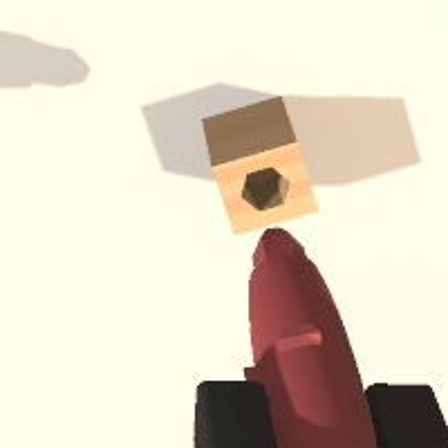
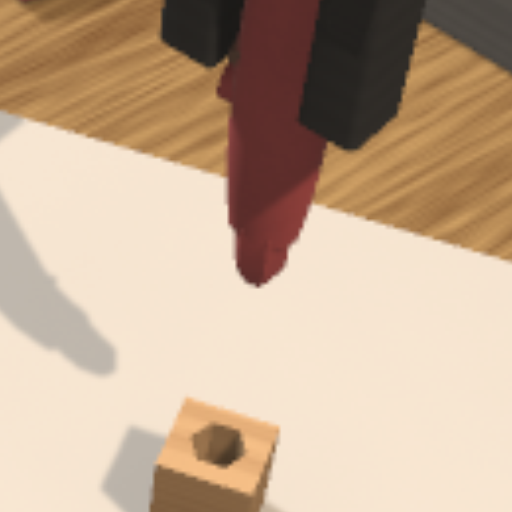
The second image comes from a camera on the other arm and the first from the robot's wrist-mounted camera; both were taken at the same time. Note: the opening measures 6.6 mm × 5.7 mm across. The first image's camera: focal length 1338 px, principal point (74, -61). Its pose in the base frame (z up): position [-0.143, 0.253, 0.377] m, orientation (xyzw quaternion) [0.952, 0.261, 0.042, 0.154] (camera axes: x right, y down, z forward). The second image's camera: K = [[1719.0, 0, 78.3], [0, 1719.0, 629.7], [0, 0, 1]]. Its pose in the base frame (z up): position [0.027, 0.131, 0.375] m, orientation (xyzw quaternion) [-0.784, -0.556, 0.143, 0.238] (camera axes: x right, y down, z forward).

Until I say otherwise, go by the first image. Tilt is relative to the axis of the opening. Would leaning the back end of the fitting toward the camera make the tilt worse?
No
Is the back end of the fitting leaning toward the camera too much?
No
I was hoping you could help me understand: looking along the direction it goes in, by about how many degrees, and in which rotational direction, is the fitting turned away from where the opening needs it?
6° clockwise
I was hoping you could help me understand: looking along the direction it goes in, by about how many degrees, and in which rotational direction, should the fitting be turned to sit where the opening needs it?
6° counterclockwise
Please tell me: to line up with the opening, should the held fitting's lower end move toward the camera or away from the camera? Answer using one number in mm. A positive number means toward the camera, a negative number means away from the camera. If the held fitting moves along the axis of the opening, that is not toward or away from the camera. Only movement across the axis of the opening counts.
-5.9
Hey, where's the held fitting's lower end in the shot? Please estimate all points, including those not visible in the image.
(274, 237)
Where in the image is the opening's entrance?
(265, 189)
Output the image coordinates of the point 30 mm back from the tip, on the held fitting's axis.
(317, 420)
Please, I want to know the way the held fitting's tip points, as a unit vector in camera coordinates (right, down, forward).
[0.01, -0.35, 0.94]
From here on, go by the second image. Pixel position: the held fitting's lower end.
(256, 277)
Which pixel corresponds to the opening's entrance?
(218, 445)
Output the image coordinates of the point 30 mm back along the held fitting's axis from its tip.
(290, 45)
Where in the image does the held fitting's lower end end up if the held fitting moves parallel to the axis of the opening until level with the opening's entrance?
(233, 406)
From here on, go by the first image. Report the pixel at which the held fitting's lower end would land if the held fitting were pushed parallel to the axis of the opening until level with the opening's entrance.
(251, 150)
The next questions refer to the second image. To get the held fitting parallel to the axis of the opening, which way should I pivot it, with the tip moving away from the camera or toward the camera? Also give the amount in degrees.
toward, 2°
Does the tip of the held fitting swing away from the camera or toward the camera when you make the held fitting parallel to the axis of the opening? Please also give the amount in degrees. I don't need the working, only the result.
toward, 2°
